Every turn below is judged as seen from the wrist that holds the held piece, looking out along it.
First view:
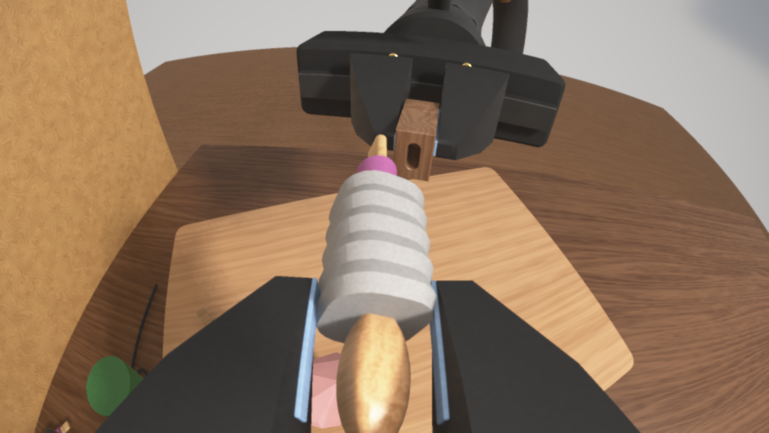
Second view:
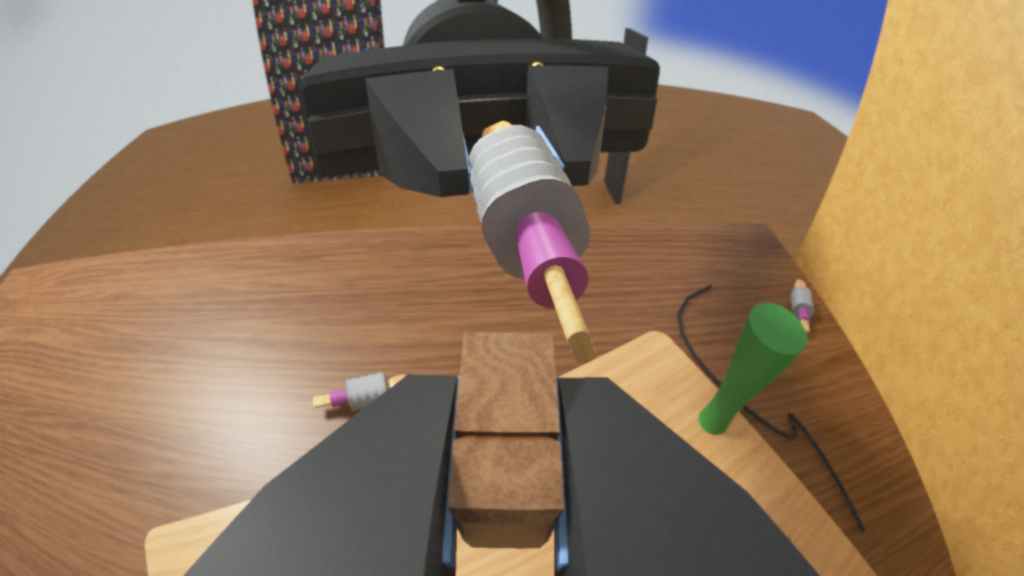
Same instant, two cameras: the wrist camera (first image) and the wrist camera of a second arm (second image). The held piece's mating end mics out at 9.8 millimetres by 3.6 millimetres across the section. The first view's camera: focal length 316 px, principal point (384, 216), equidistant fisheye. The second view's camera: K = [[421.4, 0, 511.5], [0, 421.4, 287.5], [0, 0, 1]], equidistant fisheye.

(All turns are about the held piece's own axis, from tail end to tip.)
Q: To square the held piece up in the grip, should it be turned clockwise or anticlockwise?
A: Anticlockwise

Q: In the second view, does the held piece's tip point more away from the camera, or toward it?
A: Toward

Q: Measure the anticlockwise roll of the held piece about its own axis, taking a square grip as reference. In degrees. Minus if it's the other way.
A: -22
